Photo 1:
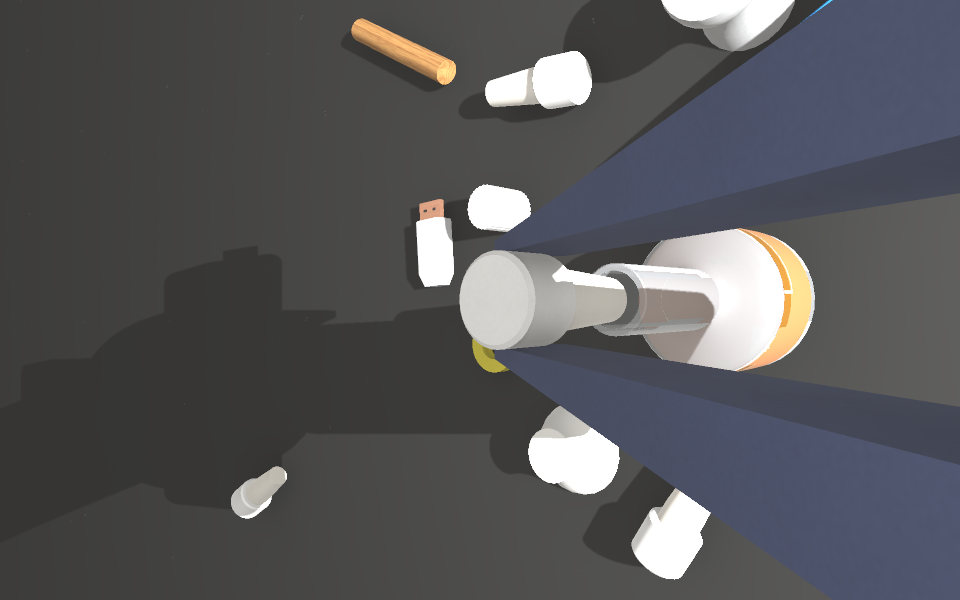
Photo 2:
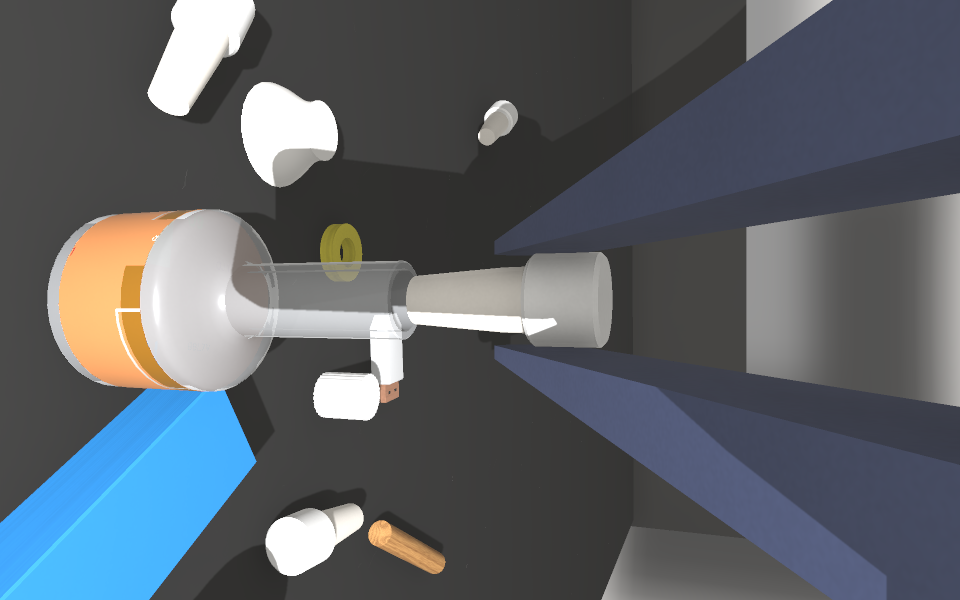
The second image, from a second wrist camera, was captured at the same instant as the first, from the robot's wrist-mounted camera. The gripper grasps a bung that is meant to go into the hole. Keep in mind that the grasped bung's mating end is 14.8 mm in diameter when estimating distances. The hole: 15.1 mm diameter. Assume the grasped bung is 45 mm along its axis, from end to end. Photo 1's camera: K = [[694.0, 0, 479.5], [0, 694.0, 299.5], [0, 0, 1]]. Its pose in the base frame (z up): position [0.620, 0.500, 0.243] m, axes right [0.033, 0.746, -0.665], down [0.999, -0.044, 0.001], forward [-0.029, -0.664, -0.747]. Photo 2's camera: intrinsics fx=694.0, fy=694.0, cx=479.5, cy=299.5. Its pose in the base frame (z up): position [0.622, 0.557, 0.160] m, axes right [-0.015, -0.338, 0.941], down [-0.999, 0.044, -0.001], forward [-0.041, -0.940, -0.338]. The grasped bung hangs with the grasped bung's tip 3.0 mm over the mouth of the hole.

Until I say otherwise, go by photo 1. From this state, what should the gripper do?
It's lined up and straight, so push it straight in.
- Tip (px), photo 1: [607, 299]
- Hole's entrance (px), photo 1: [613, 299]
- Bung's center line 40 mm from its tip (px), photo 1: [507, 300]
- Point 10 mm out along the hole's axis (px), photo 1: [592, 299]
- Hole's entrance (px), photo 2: [405, 300]
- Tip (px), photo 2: [416, 300]
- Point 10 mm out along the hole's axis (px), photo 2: [443, 300]
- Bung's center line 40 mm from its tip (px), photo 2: [583, 299]
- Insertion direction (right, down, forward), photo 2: [-0.94, 0.00, 0.34]
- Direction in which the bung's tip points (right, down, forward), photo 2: [-0.94, 0.00, 0.34]
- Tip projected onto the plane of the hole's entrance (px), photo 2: [405, 300]
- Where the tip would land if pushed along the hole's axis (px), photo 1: [613, 299]
